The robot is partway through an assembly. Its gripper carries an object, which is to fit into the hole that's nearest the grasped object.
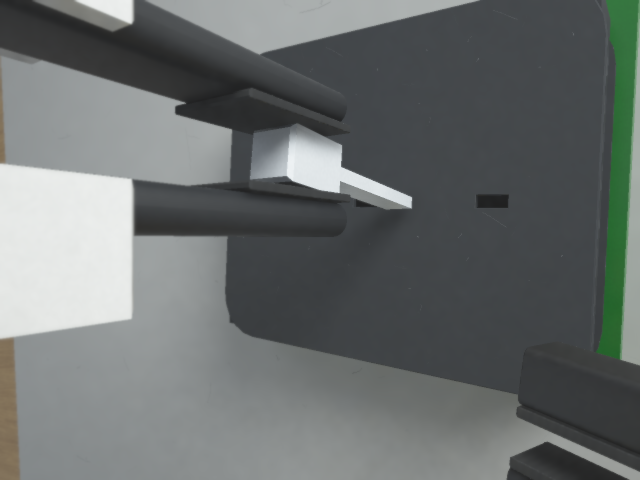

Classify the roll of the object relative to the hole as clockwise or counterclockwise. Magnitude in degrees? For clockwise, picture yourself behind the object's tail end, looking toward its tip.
3° counterclockwise
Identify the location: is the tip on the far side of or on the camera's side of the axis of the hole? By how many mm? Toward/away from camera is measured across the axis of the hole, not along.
14.7 mm to the camera's side
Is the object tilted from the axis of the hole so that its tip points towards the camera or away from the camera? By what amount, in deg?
1° towards
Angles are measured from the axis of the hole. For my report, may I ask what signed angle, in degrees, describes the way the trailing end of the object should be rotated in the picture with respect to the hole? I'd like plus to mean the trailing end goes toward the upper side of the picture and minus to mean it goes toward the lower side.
-5°
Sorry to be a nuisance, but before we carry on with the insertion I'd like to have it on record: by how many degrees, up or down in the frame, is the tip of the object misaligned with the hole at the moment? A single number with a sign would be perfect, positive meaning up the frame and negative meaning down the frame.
-5°
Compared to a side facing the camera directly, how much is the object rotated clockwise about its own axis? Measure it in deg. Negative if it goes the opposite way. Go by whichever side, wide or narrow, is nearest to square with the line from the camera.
-21
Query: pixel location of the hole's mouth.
(364, 201)
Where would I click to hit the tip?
(399, 203)
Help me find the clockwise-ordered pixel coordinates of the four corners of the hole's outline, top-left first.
(353, 196), (377, 195), (376, 207), (353, 207)
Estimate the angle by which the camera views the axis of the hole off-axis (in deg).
31
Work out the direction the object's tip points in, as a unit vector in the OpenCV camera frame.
[0.58, 0.11, 0.81]
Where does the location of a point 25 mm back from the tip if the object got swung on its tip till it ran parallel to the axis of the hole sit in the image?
(360, 197)
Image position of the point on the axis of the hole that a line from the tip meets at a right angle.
(361, 201)
